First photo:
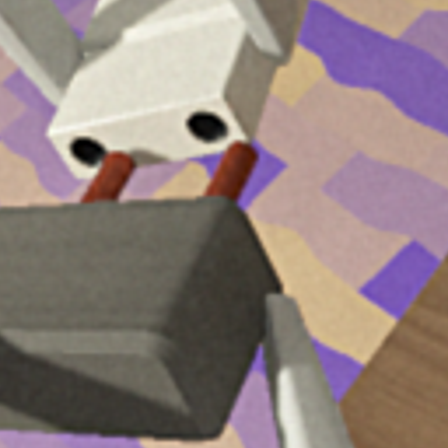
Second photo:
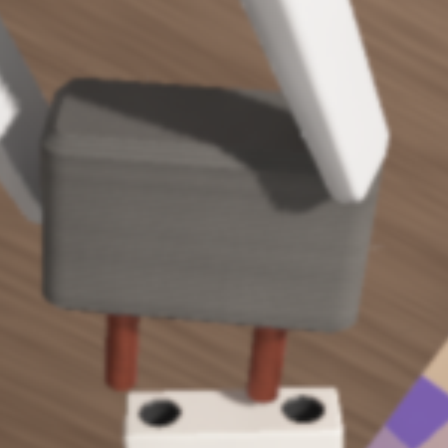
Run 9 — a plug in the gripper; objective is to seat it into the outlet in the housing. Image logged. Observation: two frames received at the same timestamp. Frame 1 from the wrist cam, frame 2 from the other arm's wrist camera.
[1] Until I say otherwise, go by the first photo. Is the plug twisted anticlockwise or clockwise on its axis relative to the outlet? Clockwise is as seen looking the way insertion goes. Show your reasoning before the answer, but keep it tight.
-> Across its leading end, its midline runs from (110, 160) to (258, 149)
Matched to the outlet, that would run from (112, 163) to (256, 146)
So it's rolled about 3° clockwise
So: Clockwise
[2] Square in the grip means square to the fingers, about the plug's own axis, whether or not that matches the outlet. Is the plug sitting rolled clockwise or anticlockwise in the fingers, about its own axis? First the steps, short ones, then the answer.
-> Across its leading end, its midline runs from (110, 160) to (258, 149)
Square in the fingers, that would run from (102, 132) to (265, 179)
So it's rolled about 26° anticlockwise
So: Anticlockwise
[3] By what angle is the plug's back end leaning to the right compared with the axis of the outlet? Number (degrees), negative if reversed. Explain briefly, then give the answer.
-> Leading end at (181, 155)
30 mm back along its center line: (93, 318)
If it were straight, that would be at (119, 322)
The difference has a component of 25.8 px to the left
At about 8.44 px/mm, that's 25.8 / 8.44 = 3.1 mm
Its back end leans asin(3.1 / 30) = 6° that way, so its leading end points to the right
So: -6
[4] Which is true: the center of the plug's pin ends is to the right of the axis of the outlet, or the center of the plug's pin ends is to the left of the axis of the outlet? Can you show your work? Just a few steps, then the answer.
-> Leading end at (181, 155), outlet at (146, 140)
Gap along the axis ≈ 2.3 mm
Pushed straight in, it lands at (186, 143)
Its miss has a component of 38.3 px to the right
Scale that way ≈ 7.42 px/mm
Offset = 38.3 / 7.42 = 5.2 mm
So: Right
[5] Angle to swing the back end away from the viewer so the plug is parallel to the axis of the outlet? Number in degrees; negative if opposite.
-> -3
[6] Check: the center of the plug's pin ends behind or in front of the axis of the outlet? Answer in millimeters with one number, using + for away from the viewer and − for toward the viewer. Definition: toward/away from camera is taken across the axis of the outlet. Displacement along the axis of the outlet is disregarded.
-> -2.1
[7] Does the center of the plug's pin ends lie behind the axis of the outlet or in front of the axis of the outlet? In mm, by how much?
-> In front, 2.1 mm
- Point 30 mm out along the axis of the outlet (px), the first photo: (81, 301)
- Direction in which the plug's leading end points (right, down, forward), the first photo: [0.44, -0.57, 0.69]
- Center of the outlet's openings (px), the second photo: (231, 411)
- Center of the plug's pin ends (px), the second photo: (191, 389)
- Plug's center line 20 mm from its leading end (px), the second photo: (200, 268)
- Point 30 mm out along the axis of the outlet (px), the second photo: (223, 220)
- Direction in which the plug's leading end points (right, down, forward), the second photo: [-0.03, 0.83, 0.56]
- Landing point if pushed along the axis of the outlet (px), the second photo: (191, 402)
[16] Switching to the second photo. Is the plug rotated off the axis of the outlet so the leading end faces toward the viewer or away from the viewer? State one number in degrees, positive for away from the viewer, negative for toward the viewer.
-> 2
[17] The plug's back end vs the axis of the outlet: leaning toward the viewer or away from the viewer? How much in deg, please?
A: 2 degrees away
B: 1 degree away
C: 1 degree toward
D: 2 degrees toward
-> D
